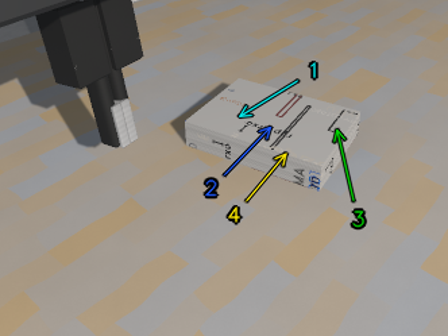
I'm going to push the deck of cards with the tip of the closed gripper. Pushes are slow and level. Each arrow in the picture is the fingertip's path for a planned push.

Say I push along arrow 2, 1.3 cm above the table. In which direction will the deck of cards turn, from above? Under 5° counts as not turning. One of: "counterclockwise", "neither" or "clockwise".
neither
